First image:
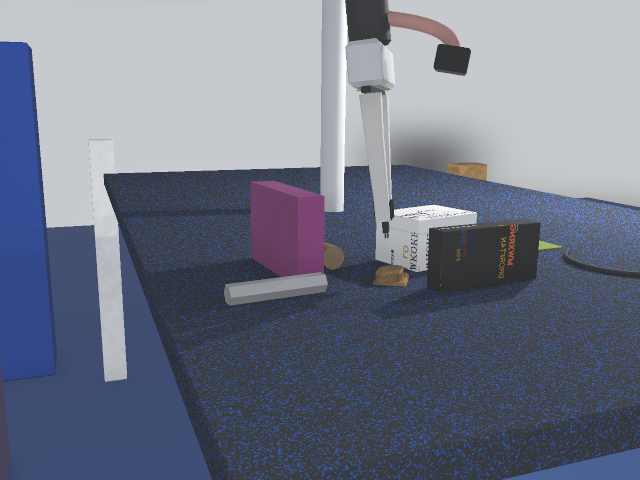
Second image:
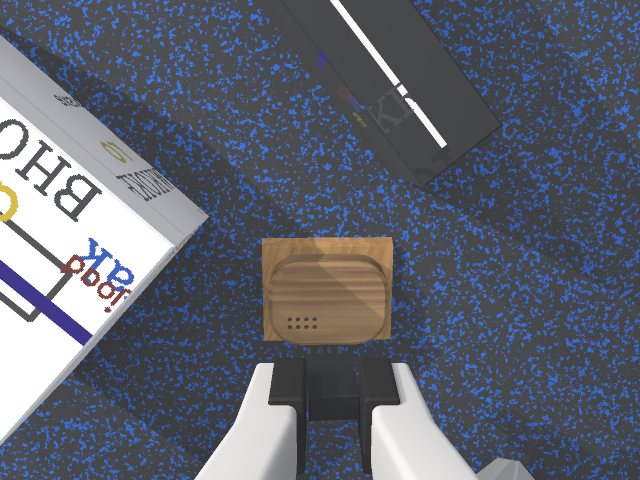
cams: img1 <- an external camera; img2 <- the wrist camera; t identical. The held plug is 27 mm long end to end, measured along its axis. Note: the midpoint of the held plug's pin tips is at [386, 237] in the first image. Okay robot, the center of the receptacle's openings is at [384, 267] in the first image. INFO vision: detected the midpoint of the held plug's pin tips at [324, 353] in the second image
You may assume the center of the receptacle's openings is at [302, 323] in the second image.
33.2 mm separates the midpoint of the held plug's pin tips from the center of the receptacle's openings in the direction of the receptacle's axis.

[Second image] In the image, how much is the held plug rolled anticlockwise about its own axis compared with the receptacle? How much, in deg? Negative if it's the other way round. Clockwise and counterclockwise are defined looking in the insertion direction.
0

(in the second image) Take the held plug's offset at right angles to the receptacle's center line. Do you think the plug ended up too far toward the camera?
Yes

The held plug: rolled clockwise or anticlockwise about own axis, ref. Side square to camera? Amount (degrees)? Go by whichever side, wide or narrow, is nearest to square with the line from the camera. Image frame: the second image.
10 degrees clockwise

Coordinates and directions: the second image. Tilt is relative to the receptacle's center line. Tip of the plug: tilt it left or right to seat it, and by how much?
Right by 3°

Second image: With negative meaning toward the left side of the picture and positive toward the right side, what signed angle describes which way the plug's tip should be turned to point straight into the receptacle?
+3°

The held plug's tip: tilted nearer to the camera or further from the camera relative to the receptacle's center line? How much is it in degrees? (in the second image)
0 degrees
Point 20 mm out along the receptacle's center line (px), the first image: [383, 249]
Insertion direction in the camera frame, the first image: [0.11, 0.98, 0.19]
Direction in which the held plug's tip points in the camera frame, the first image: [0.12, 0.97, 0.23]
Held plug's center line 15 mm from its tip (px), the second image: [329, 381]
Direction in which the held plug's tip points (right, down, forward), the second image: [-0.08, -0.27, 0.96]
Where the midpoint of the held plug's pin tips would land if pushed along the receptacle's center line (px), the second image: [320, 306]
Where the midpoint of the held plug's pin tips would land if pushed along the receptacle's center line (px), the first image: [389, 268]

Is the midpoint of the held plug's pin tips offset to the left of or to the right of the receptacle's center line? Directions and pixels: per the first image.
Right

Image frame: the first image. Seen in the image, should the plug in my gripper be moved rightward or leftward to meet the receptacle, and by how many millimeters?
Leftward, 4.9 mm
